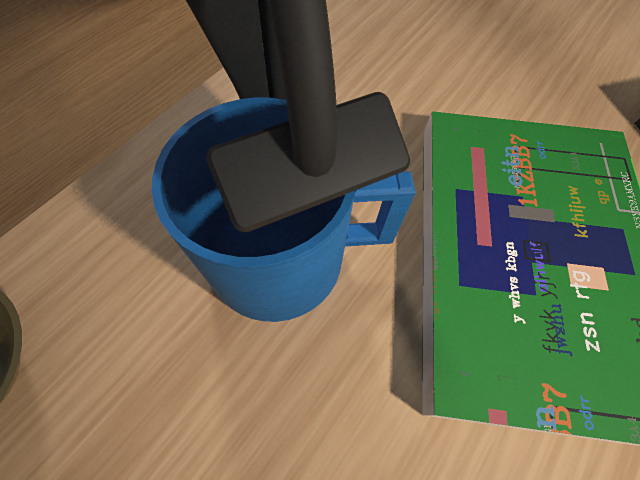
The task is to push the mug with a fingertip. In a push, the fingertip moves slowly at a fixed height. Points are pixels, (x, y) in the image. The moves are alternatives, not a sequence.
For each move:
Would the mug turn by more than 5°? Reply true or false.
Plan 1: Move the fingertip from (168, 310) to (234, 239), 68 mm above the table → false
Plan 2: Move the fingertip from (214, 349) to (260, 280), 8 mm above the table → false
